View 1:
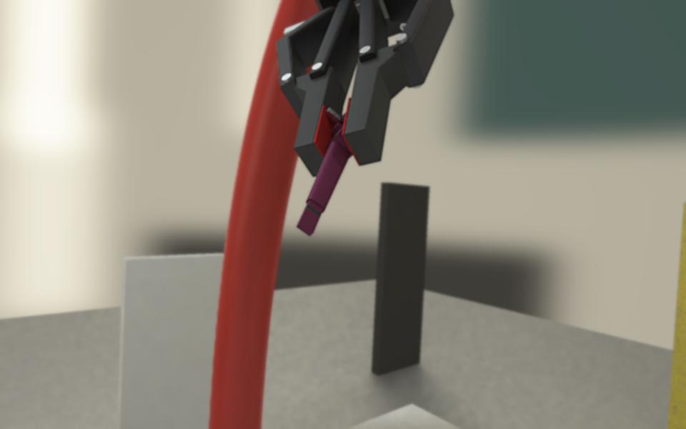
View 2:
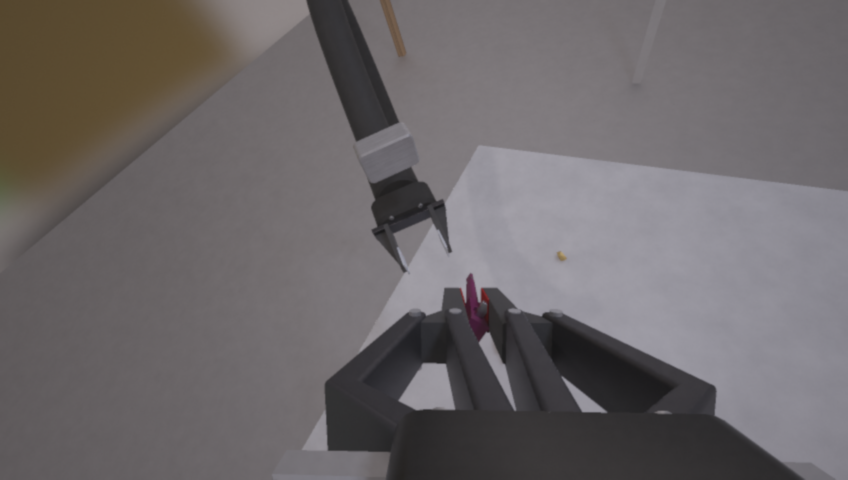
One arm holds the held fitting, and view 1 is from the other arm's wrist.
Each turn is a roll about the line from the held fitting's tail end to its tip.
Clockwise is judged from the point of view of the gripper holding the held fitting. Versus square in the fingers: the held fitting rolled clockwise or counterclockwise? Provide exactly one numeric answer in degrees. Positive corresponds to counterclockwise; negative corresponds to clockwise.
-30
